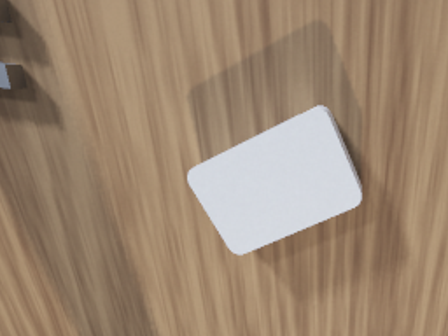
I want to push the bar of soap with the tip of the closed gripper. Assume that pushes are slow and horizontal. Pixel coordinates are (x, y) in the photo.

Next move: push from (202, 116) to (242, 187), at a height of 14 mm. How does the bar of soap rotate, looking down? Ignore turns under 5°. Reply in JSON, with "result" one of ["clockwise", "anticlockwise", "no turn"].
{"result": "anticlockwise"}

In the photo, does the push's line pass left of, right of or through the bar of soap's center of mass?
Left of it
